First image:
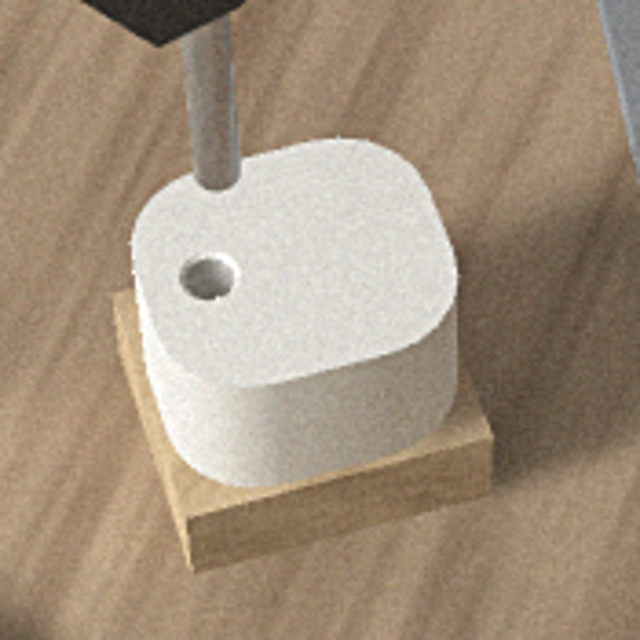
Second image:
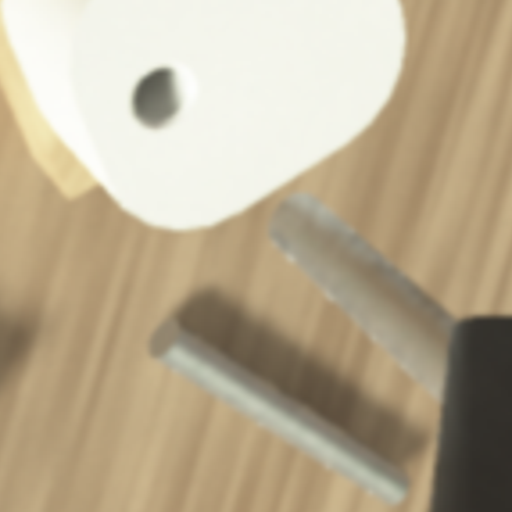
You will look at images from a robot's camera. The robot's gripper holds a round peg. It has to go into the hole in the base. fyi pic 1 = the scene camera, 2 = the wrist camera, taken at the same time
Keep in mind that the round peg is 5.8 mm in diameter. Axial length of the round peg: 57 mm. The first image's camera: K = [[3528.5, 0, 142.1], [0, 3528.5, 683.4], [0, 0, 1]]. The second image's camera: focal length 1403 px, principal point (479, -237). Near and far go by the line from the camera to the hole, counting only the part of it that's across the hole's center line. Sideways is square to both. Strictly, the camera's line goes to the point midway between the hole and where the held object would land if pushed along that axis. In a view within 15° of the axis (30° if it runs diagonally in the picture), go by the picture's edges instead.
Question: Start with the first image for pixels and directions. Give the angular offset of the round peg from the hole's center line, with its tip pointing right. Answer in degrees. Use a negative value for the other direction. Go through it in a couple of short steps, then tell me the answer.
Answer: Tip at (217, 172)
20 mm back along its center line: (208, 66)
If it were straight, that would be at (208, 66)
The difference has a component of 0.0 px right
At about 8.59 px/mm, that's 0.0 / 8.59 = 0.0 mm
Its back end leans asin(0.0 / 20) = 0° that way
So: 0
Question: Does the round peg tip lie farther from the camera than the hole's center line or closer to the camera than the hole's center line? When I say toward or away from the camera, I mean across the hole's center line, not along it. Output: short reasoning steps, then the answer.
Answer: The first image: tip at (217, 172), hole at (209, 276)
The second image: tip at (295, 221), hole at (163, 96)
Let g be the gap along the axis, d the offset away from the first image's camera, and s the offset to the right in the first image
s ≈ 2.2 mm
In the first image it looks 12.3 mm out along the axis: 0.59 g + 0.8 d = 12.3
In the second image it looks 17.8 mm out along the axis: 0.53 g - 0.71 d + 0.46 s = 17.8
Solving: g = 26.3 mm, d = -4.0 mm
So: closer
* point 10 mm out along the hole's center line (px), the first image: (205, 228)
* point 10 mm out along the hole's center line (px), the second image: (200, 129)
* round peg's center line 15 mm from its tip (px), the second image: (374, 292)
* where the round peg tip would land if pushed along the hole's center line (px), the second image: (186, 122)
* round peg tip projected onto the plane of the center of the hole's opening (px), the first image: (228, 300)
